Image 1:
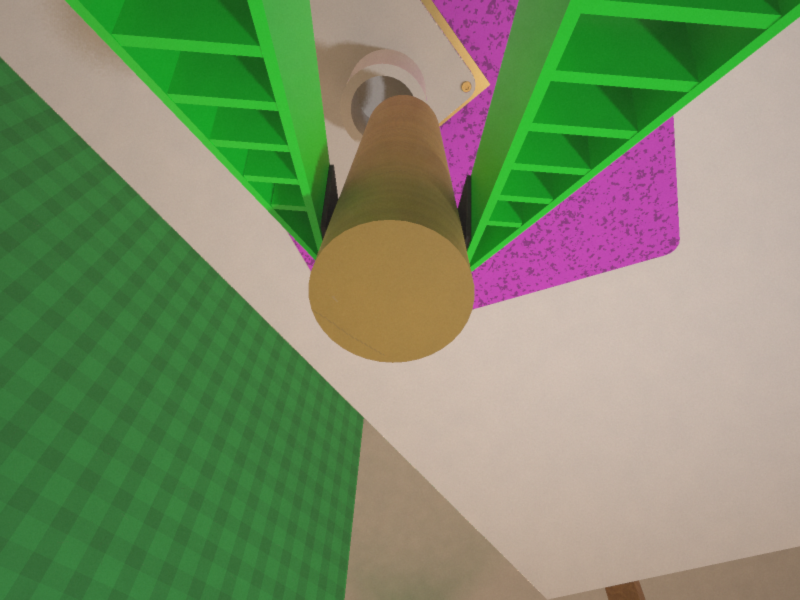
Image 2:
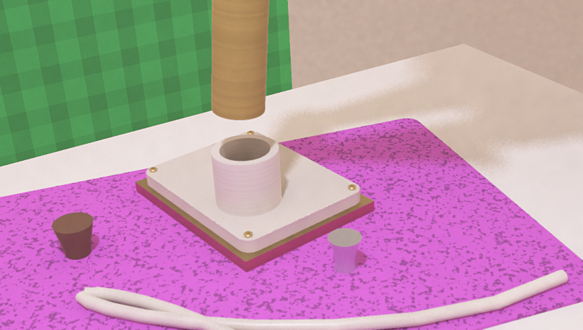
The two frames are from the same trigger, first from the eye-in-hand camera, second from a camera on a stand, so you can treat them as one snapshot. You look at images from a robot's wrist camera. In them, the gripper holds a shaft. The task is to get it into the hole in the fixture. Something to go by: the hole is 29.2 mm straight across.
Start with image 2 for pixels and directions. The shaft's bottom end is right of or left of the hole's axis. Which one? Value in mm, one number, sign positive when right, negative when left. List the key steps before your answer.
Leading end at (238, 108), hole at (244, 149)
Gap along the axis ≈ 29.1 mm
Pushed straight in, it lands at (242, 156)
Its miss has a component of 3.1 px left
Scale that way ≈ 1.79 px/mm
Offset = 3.1 / 1.79 = 1.7 mm
=> -1.7
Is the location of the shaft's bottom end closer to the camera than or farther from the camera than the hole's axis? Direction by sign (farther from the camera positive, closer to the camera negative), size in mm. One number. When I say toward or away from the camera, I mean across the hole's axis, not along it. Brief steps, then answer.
Image 2: leading end at (238, 108), hole at (244, 149)
Image 1: leading end at (403, 134), hole at (383, 111)
Let g be the gap along the axis, d the offset away from image 2's camera, and s the offset to the right in image 2
s ≈ -1.7 mm
In image 2 it looks 22.0 mm out along the axis: 0.89 g + 0.45 d = 22.0
In image 1 it looks 9.1 mm across the axis (right is positive): -0.95 d - 0.32 s = 9.1
Solving: g = 29.3 mm, d = -9.0 mm
=> -9.0
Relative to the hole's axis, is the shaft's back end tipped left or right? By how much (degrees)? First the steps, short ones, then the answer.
Leading end at (238, 108)
50 mm back along its center line: (240, 19)
If it were straight, that would be at (230, 19)
The difference has a component of 9.1 px right
At about 1.96 px/mm, that's 9.1 / 1.96 = 4.6 mm
Its back end leans asin(4.6 / 50) = 5° that way, so its leading end points left
=> 5° right
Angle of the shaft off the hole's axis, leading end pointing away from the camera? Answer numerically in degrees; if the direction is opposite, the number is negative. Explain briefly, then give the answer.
If it were straight, the shaft would be seen about 66° from end-on
It's seen about 65° from end-on
Its back end leans 66 - 65 = 1° closer to the camera, so its leading end points farther from the camera
=> +1
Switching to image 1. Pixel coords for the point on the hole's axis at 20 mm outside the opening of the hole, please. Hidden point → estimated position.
(381, 125)
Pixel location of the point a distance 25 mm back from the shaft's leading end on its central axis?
(401, 150)
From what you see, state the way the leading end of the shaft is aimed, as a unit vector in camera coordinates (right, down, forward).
[0.02, -0.52, 0.85]
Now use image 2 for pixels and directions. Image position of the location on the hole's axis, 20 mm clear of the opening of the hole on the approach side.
(242, 117)
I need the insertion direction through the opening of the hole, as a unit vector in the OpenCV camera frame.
[0.05, 0.88, 0.47]
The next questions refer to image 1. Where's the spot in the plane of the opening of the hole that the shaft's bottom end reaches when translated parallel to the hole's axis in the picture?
(404, 112)
